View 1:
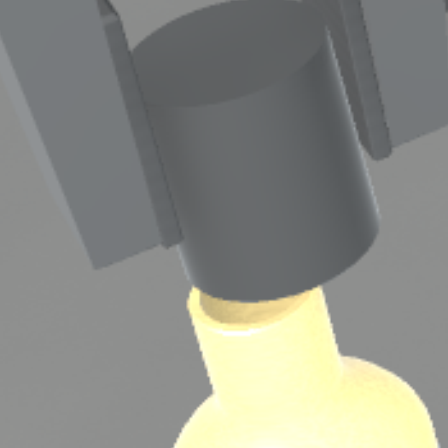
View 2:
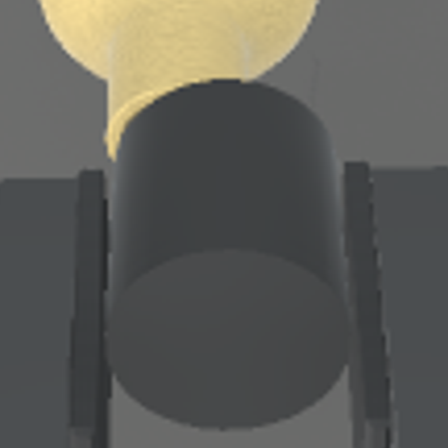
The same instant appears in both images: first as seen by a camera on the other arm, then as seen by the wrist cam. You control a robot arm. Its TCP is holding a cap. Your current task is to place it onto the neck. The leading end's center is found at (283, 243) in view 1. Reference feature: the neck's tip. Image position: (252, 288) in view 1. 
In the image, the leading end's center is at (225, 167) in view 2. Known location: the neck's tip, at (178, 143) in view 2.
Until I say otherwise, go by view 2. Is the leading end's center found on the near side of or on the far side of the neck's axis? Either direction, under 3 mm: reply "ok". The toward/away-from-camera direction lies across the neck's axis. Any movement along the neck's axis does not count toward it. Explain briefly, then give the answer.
View 2: leading end at (225, 167), neck at (178, 143)
View 1: leading end at (283, 243), neck at (252, 288)
Let g be the gap along the axis, d the offset away from view 2's camera, and s the offset to the right in view 2
s ≈ 3.9 mm
In view 2 it looks 2.0 mm out along the axis: 0.68 g + 0.74 d - 0.01 s = 2.0
In view 1 it looks 3.2 mm out along the axis: 0.78 g - 0.61 d + 0.11 s = 3.2
Solving: g = 3.3 mm, d = -0.3 mm
Answer: ok

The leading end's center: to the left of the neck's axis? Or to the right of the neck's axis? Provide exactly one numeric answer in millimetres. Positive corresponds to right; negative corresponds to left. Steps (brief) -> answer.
Leading end at (225, 167), neck at (178, 143)
Gap along the axis ≈ 3.4 mm
Pushed straight on, it lands at (224, 140)
Its miss has a component of 46.1 px right
Scale that way ≈ 11.97 px/mm
Offset = 46.1 / 11.97 = 3.9 mm
Answer: 3.9

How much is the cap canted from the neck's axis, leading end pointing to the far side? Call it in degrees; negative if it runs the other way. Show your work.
Leading end at (225, 167)
20 mm back along its center line: (227, 333)
If it were straight, that would be at (230, 350)
The difference has a component of 16.5 px to the near side
At about 8.86 px/mm, that's 16.5 / 8.86 = 1.9 mm
Its rear end leans asin(1.9 / 20) = 5° that way, so its leading end points to the far side
Answer: 5
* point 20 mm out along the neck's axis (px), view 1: (204, 117)
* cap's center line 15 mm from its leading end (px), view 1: (241, 108)
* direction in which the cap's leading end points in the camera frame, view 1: [0.17, 0.86, 0.48]
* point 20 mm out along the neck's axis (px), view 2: (178, 320)
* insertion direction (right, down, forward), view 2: [0.02, -0.70, 0.71]
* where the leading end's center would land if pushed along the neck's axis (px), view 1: (290, 271)

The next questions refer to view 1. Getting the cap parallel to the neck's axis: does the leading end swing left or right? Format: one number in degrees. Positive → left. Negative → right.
1
